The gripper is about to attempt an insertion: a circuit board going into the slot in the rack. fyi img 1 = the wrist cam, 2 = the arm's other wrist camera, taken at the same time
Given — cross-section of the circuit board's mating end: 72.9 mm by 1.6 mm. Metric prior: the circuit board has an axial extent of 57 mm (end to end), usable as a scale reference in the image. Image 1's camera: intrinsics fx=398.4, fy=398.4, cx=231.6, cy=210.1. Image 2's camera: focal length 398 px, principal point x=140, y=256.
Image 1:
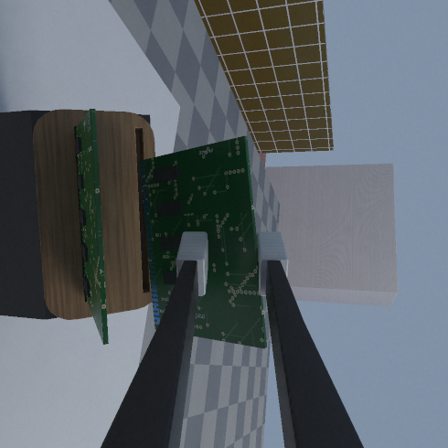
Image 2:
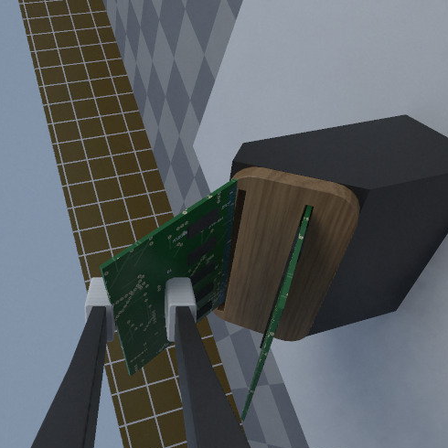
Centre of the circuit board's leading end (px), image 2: x=228, y=249
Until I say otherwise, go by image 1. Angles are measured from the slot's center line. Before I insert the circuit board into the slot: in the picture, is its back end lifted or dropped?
Lifted
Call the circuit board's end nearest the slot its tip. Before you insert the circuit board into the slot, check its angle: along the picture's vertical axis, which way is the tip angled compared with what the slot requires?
Down
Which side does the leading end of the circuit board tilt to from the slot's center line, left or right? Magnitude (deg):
25.7° left
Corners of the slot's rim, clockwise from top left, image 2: x=238, y=190, x=246, y=192, x=223, y=311, x=218, y=309
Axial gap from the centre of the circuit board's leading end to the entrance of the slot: 8.9 mm
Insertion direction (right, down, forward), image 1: [-0.43, -0.07, 0.90]
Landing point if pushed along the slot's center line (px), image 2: x=234, y=236
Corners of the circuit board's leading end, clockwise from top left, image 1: x=138, y=164, x=141, y=164, x=157, y=324, x=154, y=325
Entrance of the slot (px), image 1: x=142, y=211
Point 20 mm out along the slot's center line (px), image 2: x=216, y=290
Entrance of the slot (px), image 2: x=230, y=259
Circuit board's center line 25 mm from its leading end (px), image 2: x=184, y=282
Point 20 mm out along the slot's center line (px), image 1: x=153, y=215
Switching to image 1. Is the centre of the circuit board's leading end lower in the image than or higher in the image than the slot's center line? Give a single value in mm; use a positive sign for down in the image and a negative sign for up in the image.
13.8
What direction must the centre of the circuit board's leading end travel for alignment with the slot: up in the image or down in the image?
Up
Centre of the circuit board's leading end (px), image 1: x=148, y=245
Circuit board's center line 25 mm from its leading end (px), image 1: x=188, y=243
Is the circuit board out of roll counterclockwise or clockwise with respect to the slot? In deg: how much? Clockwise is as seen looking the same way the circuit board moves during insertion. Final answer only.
0.0°
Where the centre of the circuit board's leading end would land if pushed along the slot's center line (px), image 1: x=143, y=242
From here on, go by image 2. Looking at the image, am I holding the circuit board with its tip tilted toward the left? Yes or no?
No
